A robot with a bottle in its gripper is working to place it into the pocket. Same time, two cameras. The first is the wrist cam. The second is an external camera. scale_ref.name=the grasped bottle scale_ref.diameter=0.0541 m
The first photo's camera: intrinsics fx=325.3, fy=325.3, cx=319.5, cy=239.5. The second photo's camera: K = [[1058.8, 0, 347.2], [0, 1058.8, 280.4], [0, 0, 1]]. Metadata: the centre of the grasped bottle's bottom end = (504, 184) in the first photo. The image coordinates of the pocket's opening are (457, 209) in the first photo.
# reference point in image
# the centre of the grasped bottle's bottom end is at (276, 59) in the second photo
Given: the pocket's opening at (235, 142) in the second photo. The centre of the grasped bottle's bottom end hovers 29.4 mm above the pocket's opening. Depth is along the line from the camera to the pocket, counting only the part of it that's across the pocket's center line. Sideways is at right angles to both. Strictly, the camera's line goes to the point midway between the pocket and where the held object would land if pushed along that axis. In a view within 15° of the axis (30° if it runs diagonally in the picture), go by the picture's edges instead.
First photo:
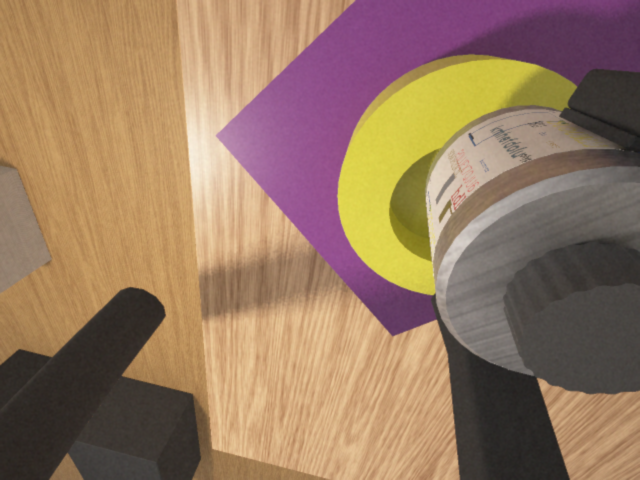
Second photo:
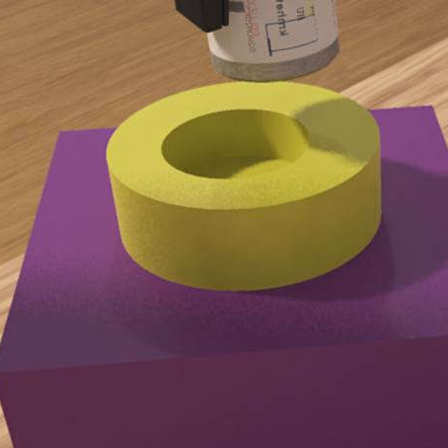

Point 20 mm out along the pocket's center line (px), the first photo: (466, 230)
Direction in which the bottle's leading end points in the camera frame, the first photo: [0.23, -0.52, 0.82]
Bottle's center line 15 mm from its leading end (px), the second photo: (272, 25)
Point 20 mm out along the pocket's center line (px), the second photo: (231, 99)
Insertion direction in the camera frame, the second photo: [0.03, 0.82, 0.58]
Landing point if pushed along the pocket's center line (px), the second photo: (281, 121)
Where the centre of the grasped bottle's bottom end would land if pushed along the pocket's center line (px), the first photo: (483, 158)
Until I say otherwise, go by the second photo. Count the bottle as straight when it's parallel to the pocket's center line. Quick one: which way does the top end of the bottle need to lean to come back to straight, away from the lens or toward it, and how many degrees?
Toward the lens, 2°
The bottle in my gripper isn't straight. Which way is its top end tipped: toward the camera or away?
Away from the camera.
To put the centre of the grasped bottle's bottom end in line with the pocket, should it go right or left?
Left
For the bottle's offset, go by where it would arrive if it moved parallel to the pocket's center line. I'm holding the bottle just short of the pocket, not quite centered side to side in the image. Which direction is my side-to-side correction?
Leftward.
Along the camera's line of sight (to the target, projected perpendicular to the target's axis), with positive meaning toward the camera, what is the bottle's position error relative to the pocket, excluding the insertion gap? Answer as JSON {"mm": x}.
{"mm": -16}
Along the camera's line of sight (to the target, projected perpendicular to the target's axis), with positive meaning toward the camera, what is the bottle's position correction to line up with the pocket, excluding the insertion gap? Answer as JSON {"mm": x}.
{"mm": 16}
